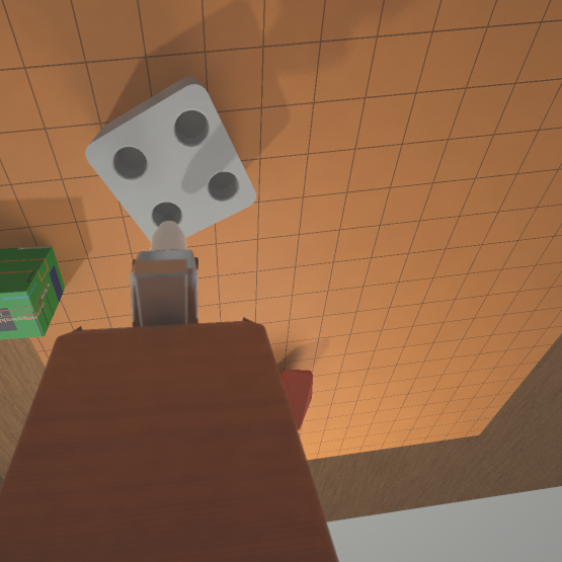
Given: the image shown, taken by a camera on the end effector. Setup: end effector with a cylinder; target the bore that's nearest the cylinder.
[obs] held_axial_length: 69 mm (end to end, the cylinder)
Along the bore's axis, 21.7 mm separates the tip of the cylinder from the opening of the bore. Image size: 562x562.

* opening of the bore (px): [166, 215]
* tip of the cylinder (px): [169, 229]
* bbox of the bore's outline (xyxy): [151, 202, 181, 228]
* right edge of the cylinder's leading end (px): [179, 229]
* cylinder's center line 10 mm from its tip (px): [168, 239]
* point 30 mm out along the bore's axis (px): [166, 241]
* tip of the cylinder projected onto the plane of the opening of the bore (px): [169, 211]
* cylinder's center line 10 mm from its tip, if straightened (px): [169, 238]
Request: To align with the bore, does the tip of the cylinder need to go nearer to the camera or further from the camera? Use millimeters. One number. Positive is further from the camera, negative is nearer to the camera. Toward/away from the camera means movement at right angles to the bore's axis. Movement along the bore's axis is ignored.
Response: 3.0
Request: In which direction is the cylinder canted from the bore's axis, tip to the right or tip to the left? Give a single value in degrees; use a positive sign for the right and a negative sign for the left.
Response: 0
